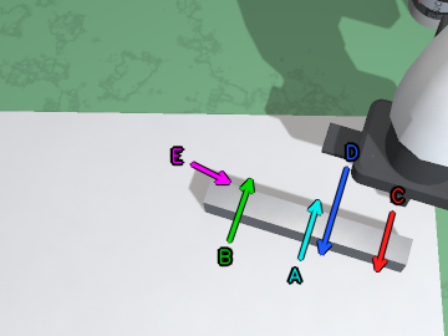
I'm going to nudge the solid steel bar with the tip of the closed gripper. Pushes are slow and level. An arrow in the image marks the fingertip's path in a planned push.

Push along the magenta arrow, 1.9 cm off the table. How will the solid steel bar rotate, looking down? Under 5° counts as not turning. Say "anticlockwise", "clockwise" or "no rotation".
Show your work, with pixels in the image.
The push goes from (192, 164) to (228, 182).
In the image, it goes mostly right.
The center of mass is at (306, 225).
The push's line passes through the center of mass.
Pushing right, through the center of mass, slides it with almost no turn.
Answer: no rotation
